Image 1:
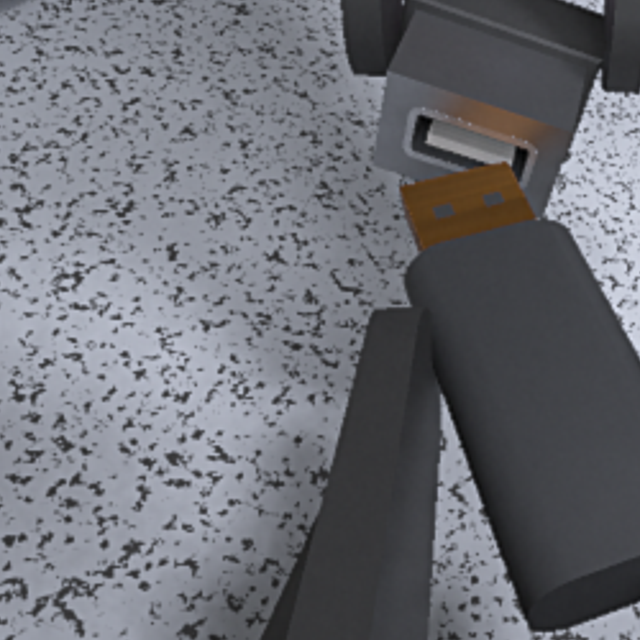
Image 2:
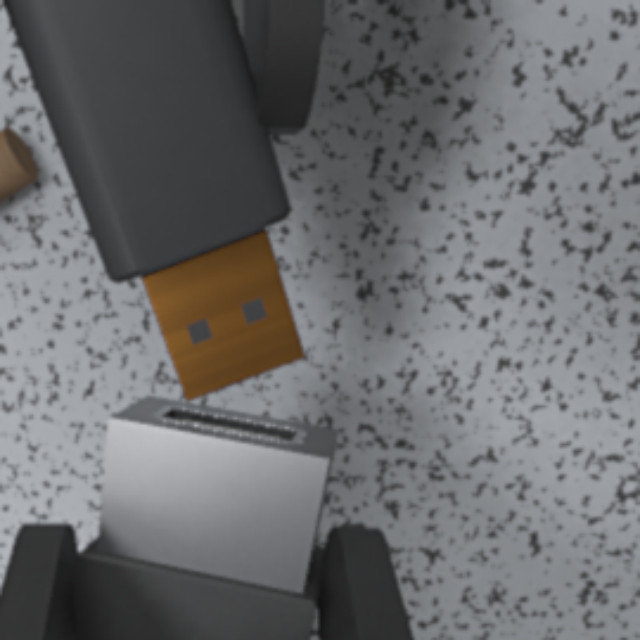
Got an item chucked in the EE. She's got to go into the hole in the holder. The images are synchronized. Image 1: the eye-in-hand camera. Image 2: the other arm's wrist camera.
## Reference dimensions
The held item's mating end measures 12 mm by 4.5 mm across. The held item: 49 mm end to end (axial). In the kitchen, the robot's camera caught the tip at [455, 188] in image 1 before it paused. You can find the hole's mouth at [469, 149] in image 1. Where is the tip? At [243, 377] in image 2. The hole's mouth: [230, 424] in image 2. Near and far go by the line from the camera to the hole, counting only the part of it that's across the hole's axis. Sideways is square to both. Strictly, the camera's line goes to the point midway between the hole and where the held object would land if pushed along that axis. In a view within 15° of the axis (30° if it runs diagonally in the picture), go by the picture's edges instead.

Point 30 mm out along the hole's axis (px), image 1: [404, 352]
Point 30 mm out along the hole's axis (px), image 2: [283, 64]
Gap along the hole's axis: 4 mm
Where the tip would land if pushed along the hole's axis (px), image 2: [237, 420]
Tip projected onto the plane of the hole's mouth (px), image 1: [463, 164]

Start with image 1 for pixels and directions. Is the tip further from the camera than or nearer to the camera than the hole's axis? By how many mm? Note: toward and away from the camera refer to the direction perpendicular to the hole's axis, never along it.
2 mm further

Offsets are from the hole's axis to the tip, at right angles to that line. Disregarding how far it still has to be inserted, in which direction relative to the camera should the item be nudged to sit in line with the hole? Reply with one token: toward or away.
toward

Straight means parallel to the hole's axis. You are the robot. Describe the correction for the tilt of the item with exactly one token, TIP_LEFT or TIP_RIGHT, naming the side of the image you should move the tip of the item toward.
TIP_RIGHT

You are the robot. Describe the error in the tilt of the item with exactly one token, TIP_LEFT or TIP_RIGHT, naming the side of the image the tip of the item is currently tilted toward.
TIP_LEFT

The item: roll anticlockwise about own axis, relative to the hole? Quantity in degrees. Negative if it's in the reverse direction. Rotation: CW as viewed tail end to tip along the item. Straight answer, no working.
17.6

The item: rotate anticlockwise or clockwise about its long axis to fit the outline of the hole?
Clockwise

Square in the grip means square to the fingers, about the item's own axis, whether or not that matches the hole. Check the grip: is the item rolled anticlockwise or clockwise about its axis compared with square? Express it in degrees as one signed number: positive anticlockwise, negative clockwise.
0.5

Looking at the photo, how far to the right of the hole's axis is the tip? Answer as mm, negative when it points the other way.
0

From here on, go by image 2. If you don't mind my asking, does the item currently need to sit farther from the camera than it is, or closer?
closer
